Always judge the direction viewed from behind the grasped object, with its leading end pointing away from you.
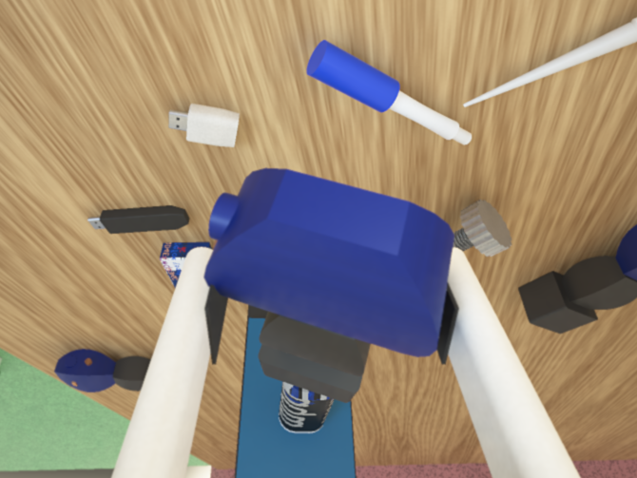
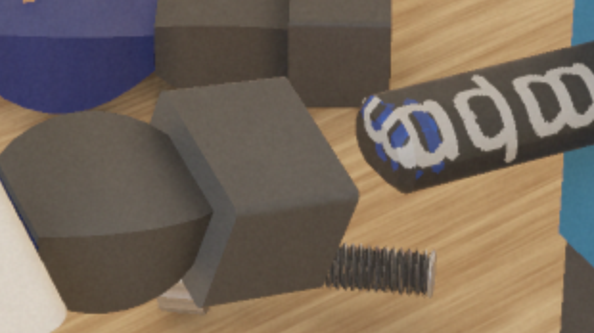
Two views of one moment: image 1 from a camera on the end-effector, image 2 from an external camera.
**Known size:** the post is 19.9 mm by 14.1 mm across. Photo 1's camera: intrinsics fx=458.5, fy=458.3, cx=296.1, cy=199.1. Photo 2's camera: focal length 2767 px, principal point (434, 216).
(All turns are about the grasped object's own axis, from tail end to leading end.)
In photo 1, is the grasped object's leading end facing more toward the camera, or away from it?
Away
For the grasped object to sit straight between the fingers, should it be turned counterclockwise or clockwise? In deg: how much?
18° counterclockwise
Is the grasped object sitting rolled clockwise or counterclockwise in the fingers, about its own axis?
Clockwise
